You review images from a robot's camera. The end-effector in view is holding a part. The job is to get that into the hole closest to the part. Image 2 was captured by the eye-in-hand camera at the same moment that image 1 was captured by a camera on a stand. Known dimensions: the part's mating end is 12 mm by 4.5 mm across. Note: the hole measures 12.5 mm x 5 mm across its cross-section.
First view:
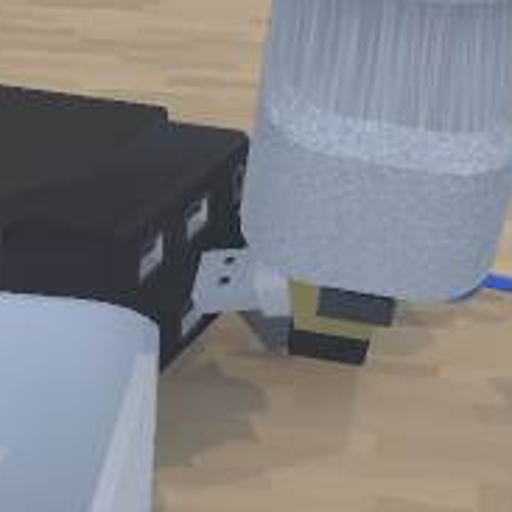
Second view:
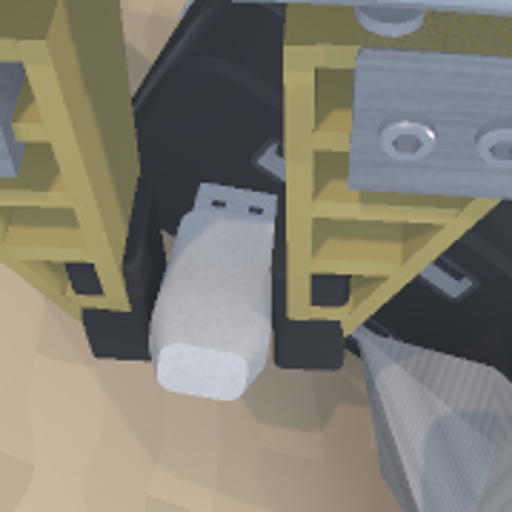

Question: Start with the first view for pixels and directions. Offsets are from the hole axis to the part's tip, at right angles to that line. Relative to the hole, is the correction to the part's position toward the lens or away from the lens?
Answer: Away from the lens
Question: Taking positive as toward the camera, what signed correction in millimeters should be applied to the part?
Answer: -6 mm
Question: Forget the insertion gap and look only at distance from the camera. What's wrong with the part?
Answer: Too close to the camera.
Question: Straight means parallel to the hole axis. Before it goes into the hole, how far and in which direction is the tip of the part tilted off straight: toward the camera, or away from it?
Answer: 3° away from the camera
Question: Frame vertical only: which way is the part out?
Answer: Toward the bottom
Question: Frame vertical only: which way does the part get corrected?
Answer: Toward the top
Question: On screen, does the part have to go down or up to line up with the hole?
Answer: Up
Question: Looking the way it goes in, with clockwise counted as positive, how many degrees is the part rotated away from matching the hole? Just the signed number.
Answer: -26
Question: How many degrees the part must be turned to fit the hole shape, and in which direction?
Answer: 26° clockwise
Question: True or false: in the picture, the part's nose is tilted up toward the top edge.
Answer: False
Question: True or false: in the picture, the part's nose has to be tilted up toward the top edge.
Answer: True
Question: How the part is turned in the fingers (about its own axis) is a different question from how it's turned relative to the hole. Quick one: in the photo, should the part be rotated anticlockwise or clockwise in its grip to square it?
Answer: It should be rotated anticlockwise in its grip.
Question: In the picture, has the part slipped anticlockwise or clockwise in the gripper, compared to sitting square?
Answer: clockwise
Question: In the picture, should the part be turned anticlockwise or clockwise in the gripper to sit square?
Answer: anticlockwise
